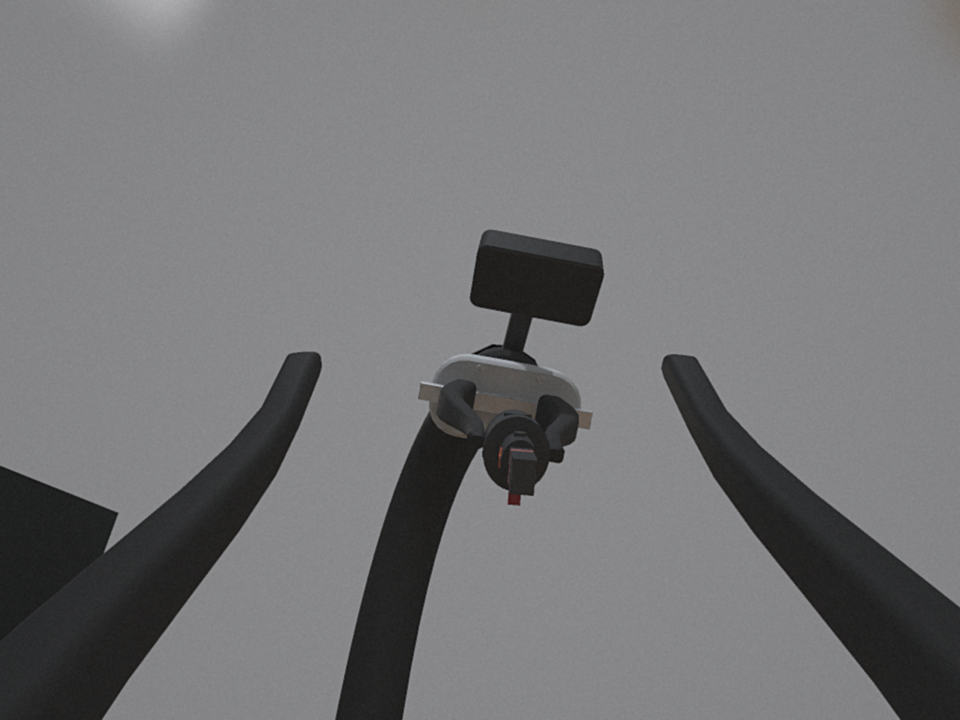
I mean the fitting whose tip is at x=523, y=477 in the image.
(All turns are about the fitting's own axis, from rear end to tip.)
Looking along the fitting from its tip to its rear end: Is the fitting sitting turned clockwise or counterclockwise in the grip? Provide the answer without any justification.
counterclockwise

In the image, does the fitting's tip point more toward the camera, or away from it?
toward
